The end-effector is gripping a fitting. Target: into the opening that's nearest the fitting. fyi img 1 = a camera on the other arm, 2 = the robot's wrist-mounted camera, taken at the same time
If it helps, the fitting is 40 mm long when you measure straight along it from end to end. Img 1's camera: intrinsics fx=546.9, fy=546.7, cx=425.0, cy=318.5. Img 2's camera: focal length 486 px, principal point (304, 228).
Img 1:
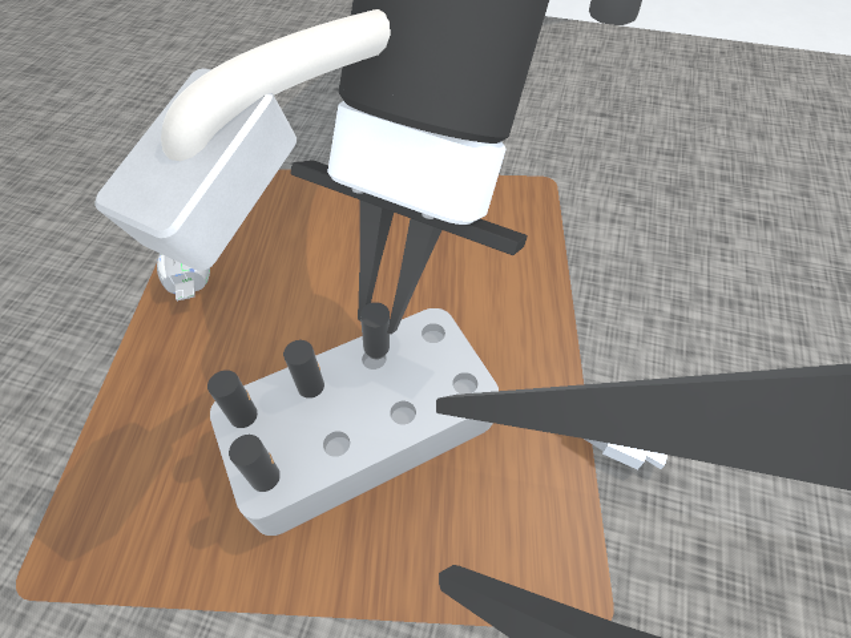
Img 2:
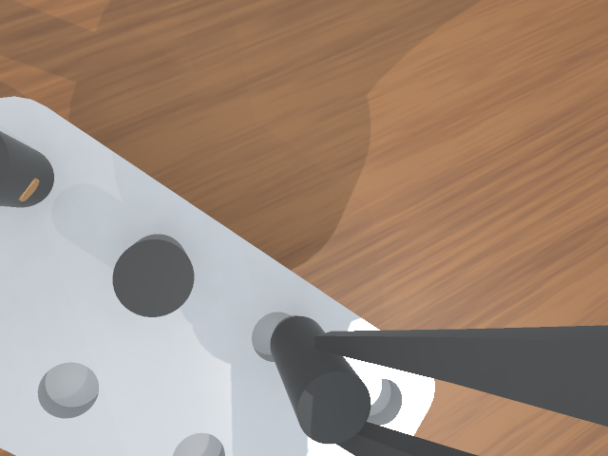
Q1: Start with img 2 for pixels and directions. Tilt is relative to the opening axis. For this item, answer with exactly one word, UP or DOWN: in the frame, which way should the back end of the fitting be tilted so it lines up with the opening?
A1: UP
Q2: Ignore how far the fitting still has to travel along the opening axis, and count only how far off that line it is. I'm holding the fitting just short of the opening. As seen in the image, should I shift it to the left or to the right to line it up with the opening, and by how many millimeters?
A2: To the left, 4.0 mm
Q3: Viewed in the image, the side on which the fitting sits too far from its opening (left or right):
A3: Right
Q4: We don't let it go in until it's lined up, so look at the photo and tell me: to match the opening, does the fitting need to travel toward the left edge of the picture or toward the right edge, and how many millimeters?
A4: Toward the left edge, 4.0 mm
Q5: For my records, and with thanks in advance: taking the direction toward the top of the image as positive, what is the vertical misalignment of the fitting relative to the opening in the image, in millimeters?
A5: +0.7 mm
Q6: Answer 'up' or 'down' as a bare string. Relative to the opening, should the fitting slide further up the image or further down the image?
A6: down
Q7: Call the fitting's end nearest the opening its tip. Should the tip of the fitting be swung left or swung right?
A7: It should be swung left.
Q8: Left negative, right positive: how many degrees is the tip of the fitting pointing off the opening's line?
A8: 3°
